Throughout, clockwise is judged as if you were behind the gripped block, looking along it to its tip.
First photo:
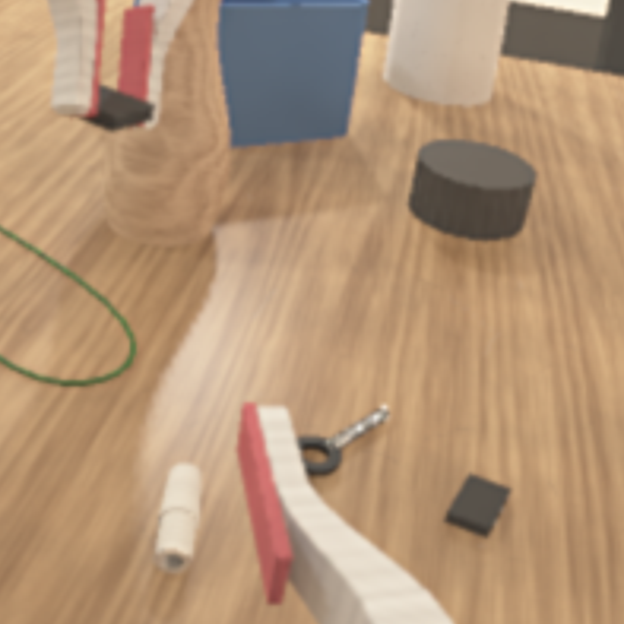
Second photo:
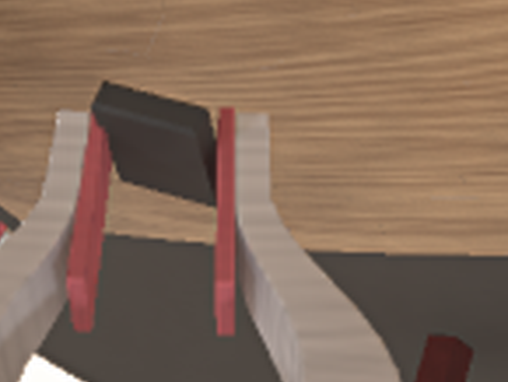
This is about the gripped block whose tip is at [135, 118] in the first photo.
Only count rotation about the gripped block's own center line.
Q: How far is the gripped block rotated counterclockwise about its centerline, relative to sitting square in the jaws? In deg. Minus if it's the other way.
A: -19
